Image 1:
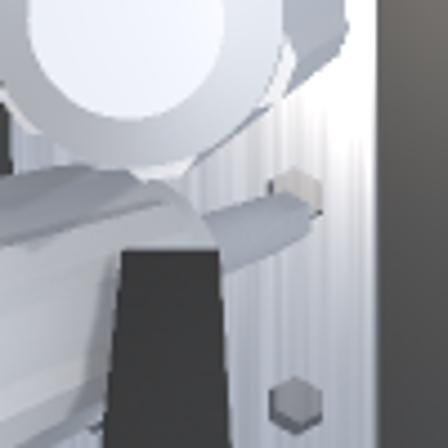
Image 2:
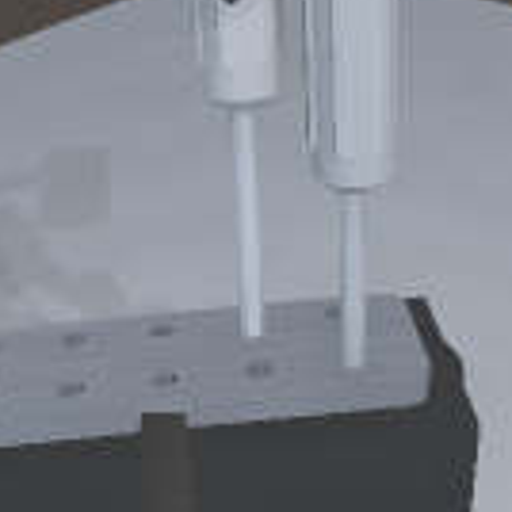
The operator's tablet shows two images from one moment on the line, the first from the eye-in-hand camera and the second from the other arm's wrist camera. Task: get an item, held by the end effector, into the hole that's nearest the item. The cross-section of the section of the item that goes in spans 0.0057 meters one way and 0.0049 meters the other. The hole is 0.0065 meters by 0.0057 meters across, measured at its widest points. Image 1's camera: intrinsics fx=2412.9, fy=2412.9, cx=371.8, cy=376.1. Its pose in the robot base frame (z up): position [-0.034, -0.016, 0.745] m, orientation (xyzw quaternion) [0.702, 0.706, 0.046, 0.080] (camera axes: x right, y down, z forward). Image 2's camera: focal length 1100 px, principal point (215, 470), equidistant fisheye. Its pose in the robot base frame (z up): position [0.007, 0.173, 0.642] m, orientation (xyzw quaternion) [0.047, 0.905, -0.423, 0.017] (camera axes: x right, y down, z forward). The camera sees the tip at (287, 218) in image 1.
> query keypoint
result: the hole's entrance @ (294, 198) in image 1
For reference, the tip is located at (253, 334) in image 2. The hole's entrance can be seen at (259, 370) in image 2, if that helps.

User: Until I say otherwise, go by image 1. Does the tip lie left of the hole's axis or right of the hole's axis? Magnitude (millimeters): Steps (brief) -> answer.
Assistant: Tip at (287, 218), hole at (294, 198)
Gap along the axis ≈ 10.1 mm
Pushed straight in, it lands at (295, 207)
Its miss has a component of 0.6 px right
Scale that way ≈ 9.63 px/mm
Offset = 0.6 / 9.63 = 0.1 mm
=> 0.1 mm right
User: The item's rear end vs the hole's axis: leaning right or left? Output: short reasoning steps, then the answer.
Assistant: Tip at (287, 218)
50 mm back along its center line: (137, 271)
If it were straight, that would be at (234, 290)
The difference has a component of 98.0 px left
At about 12.56 px/mm, that's 98.0 / 12.56 = 7.8 mm
Its rear end leans asin(7.8 / 50) = 9° that way, so its tip points right
=> Left
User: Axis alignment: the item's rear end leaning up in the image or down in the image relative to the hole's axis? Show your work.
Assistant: Tip at (287, 218)
50 mm back along its center line: (137, 271)
If it were straight, that would be at (234, 290)
The difference has a component of 16.8 px up in the image
At about 12.51 px/mm, that's 16.8 / 12.51 = 1.3 mm
Its rear end leans asin(1.3 / 50) = 1° that way, so its tip points down in the image
=> Up
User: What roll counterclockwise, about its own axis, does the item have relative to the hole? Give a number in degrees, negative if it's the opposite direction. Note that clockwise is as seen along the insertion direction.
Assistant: 0
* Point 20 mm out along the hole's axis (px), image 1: (277, 220)
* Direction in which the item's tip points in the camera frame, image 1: [0.20, -0.15, 0.97]
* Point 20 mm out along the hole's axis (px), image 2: (255, 296)
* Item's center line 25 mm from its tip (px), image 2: (248, 229)
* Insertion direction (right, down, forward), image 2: [0.07, 0.76, 0.64]
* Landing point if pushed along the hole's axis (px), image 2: (255, 370)
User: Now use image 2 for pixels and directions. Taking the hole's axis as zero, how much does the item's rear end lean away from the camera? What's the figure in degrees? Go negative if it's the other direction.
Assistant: 9
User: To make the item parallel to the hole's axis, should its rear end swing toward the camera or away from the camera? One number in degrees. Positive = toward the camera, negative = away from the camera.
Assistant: 9
